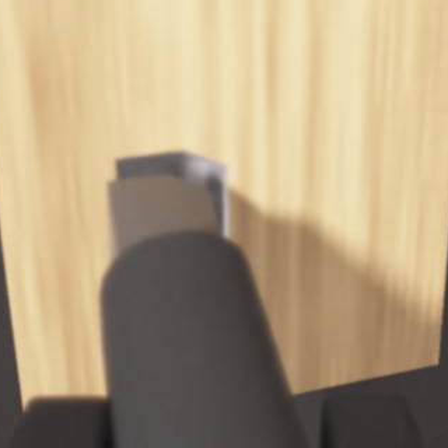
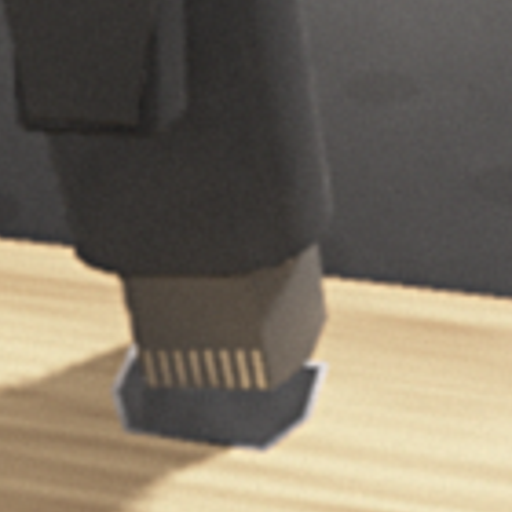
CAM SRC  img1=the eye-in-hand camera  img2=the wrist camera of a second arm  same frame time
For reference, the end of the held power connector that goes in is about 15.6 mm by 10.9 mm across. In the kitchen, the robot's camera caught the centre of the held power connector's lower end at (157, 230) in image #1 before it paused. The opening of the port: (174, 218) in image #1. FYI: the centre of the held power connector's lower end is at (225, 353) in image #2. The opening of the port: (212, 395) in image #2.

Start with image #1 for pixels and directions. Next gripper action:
Swing the held power connector's tail end 4.9° right and 8.1° toward the camera, pivoting on its tip. Move the held power connector 2.2 mm right and 1.2 mm away from the camera. Then push it straight in.
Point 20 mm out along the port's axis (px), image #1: (217, 329)
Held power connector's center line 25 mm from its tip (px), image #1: (198, 422)
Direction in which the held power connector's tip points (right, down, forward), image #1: [-0.21, -0.50, 0.84]
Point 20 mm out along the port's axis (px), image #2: (205, 195)
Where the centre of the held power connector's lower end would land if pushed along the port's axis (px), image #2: (226, 378)
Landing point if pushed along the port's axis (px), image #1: (153, 217)
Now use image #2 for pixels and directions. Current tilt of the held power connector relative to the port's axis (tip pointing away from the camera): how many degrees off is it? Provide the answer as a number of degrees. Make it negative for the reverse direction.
-5.1
